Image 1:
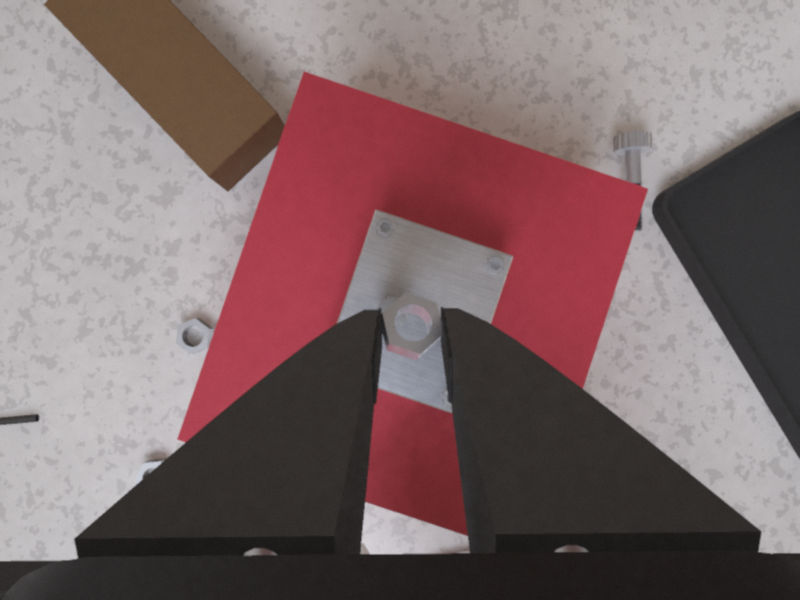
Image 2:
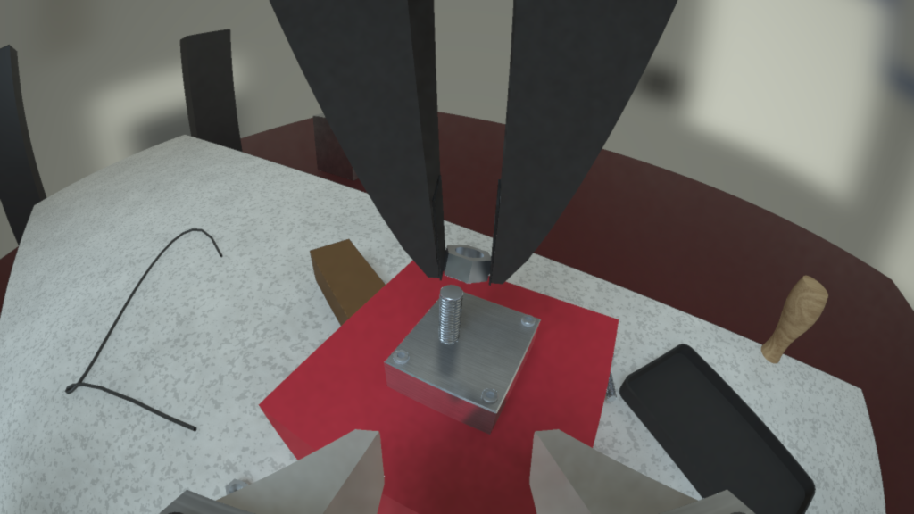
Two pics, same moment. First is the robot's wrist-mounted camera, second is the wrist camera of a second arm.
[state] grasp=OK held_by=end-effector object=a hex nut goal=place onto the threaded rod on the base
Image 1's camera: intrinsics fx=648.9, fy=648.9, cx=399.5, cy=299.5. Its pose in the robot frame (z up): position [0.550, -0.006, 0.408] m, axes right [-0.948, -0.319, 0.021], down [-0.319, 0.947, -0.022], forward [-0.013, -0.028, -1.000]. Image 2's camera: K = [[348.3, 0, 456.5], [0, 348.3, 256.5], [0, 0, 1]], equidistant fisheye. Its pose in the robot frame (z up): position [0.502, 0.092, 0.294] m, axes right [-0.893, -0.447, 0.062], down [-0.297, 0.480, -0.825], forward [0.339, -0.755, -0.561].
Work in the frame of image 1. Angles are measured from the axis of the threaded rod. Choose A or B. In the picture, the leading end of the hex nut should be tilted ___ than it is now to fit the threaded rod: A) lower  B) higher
B
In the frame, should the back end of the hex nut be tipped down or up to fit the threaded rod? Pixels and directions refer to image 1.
down
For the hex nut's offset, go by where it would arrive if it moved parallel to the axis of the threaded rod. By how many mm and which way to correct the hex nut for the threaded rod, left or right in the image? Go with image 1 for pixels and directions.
4.9 mm left
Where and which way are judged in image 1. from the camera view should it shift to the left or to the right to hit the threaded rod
to the left
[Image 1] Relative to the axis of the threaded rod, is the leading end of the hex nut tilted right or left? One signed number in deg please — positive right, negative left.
-6
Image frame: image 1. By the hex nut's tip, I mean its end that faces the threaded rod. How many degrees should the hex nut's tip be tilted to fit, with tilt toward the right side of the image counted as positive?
6°
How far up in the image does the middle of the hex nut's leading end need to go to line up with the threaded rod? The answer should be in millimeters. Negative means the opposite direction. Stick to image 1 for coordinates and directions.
5.4
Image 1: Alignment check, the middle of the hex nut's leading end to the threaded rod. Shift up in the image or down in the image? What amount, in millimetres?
Up, 5.4 mm
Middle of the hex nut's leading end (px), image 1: (409, 330)
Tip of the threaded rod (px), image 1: (392, 312)
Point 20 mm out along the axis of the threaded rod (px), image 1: (392, 312)
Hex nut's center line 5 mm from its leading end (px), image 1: (411, 325)
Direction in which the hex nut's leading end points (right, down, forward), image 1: [-0.12, 0.30, 0.95]
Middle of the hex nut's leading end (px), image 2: (464, 273)
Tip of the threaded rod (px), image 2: (451, 291)
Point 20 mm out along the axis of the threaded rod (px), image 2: (454, 251)
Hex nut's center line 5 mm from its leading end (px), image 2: (467, 261)
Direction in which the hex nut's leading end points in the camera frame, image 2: [-0.20, 0.93, 0.32]
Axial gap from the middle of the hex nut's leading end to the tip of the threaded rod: 14.1 mm
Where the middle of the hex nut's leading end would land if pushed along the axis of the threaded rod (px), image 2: (461, 301)
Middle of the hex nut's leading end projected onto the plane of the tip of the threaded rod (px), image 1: (407, 329)
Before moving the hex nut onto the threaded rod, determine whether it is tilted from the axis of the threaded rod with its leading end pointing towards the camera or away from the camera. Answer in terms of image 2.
Towards
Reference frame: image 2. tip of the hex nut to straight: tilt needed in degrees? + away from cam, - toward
+16°
